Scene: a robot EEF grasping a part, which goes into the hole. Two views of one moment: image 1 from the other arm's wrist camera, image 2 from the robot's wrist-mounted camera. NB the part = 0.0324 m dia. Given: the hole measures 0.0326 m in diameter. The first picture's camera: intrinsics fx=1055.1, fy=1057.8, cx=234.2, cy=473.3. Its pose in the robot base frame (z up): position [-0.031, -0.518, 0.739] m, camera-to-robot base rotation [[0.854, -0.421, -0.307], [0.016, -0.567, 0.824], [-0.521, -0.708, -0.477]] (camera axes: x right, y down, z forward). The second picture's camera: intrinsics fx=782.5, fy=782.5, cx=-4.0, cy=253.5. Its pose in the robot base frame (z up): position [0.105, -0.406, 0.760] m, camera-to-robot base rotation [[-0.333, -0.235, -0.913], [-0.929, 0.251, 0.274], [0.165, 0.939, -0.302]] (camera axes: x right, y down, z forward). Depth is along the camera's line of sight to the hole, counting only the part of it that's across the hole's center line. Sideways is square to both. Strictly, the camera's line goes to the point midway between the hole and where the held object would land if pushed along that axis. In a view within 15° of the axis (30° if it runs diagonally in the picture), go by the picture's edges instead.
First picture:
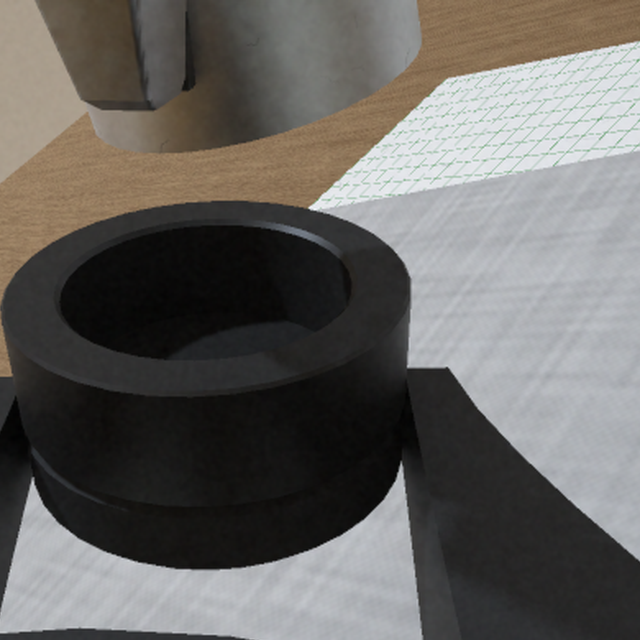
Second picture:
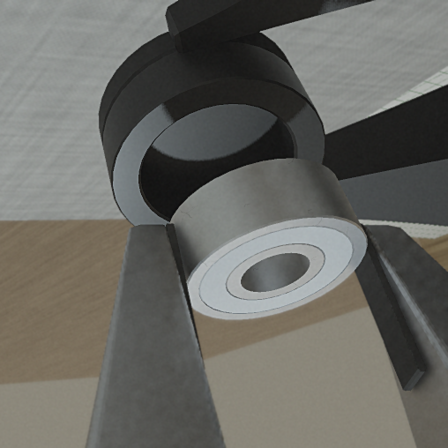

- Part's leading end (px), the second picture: [252, 217]
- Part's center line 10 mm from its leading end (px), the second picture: [269, 260]
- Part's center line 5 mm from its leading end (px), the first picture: [240, 23]
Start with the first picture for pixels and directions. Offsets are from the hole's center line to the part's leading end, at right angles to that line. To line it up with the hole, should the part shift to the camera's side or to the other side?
the other side
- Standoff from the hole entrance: 22.9 mm
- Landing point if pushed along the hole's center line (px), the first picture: [261, 289]
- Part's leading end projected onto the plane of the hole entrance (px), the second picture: [223, 144]
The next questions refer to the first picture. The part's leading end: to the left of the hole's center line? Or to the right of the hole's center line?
Right
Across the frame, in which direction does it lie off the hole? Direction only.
right
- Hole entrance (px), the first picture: [205, 281]
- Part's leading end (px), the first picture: [253, 75]
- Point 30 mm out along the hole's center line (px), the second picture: [254, 269]
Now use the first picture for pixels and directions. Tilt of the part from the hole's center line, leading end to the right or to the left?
Right
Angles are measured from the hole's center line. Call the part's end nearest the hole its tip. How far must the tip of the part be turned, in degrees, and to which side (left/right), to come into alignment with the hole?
12 degrees, left
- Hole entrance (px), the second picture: [217, 169]
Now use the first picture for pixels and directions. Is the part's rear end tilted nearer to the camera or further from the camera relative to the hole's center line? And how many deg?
1° nearer
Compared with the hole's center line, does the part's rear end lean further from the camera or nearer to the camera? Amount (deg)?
1° nearer
